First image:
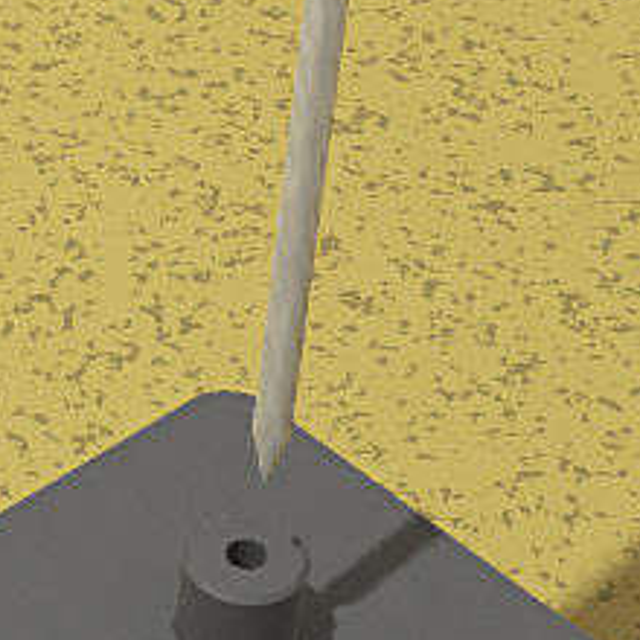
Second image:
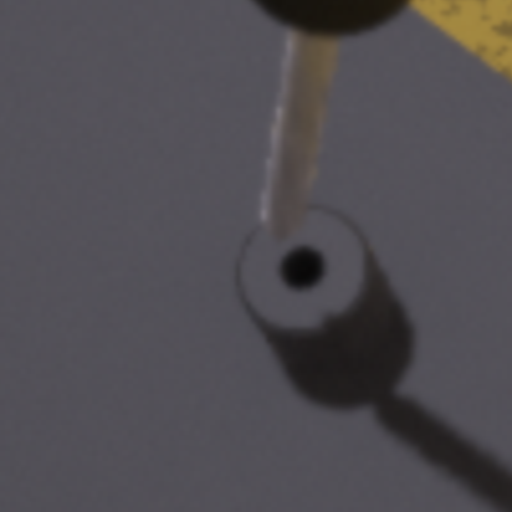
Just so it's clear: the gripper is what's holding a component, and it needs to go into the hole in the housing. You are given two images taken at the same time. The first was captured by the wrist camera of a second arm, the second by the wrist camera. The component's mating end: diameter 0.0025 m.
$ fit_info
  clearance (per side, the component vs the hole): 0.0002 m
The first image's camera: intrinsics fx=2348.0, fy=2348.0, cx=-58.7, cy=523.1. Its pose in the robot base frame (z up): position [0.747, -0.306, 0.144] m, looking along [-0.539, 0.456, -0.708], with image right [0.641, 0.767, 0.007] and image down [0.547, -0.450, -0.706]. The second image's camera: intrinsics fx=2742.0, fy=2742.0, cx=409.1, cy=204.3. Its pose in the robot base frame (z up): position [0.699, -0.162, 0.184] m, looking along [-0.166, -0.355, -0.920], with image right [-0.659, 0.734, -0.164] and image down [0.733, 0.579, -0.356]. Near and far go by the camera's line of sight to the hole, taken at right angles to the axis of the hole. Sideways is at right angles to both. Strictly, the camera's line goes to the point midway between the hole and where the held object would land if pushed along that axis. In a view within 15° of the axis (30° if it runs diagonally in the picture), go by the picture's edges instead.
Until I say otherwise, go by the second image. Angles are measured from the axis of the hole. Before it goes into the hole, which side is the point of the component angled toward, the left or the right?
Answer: It's angled toward the left.
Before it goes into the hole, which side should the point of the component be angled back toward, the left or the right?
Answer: It should be angled back toward the right.
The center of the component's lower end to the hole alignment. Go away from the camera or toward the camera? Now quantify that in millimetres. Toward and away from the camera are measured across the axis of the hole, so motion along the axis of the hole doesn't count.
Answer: 0.5 mm away
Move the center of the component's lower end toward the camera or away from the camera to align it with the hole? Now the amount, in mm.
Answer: 0.5 mm away
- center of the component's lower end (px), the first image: [265, 482]
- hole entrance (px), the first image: [246, 554]
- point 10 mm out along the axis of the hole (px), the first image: [262, 442]
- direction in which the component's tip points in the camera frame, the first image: [-0.04, 0.87, 0.50]
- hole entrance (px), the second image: [302, 268]
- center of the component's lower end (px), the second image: [279, 239]
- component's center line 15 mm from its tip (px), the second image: [296, 138]
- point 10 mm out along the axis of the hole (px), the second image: [266, 208]
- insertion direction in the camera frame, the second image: [0.16, 0.36, 0.92]
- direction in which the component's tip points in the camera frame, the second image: [-0.10, 0.36, 0.93]
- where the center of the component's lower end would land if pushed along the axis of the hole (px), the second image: [302, 277]
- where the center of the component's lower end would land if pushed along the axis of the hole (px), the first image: [255, 555]
